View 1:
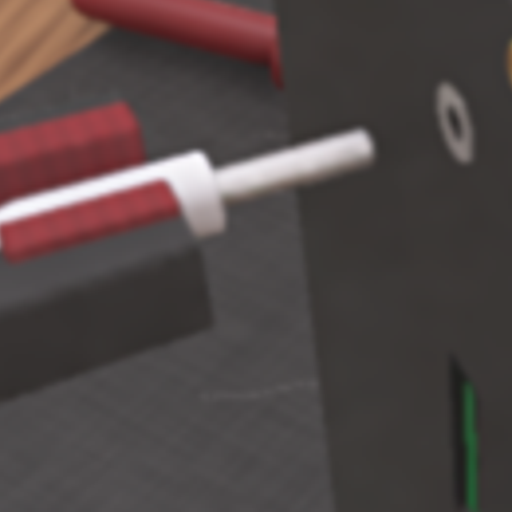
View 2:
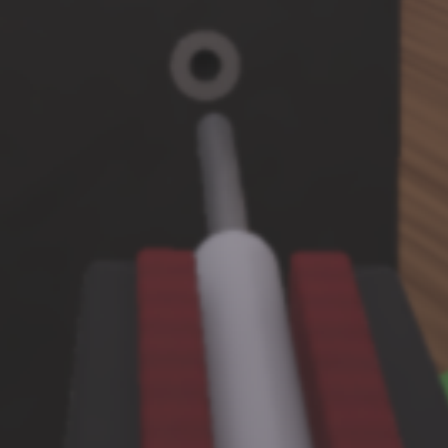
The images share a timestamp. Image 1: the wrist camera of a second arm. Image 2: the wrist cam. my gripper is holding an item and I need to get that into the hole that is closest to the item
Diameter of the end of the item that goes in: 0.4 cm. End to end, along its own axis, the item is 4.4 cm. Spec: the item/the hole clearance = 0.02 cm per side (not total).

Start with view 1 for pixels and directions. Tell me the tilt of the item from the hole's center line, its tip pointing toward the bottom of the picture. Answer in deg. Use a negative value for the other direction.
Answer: 0

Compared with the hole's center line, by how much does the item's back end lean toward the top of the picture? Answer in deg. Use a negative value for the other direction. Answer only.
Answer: 0

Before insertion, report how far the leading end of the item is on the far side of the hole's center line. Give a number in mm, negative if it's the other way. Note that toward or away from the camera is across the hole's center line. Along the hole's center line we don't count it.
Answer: 0.0

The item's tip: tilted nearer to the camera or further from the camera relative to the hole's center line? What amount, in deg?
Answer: 0°

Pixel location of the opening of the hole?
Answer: [455, 123]

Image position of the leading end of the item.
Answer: [370, 147]

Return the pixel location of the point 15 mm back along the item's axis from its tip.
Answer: [238, 184]

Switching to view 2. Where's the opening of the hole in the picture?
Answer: [205, 65]

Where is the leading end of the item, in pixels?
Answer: [213, 127]

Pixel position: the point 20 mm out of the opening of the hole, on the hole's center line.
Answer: [224, 201]

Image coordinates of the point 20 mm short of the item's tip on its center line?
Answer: [237, 295]

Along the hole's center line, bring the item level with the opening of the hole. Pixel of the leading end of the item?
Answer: [205, 65]

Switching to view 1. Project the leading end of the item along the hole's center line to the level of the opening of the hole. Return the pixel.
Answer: [455, 123]
